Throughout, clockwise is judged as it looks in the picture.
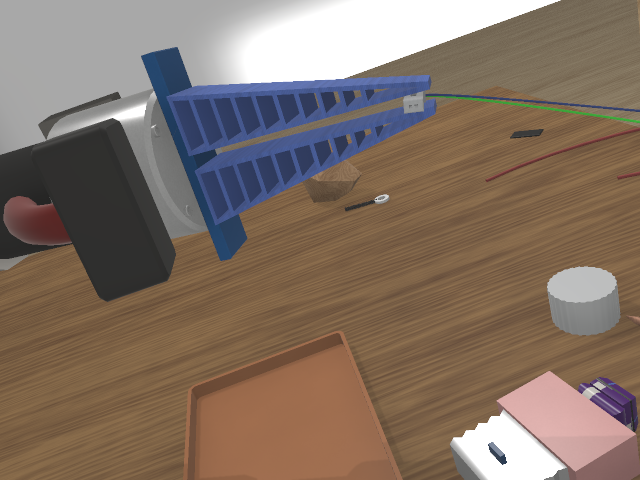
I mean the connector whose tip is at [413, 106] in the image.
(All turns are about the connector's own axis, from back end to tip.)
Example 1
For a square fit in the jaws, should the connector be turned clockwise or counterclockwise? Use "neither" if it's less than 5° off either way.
counterclockwise
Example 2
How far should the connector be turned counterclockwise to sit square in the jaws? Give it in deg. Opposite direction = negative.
+8
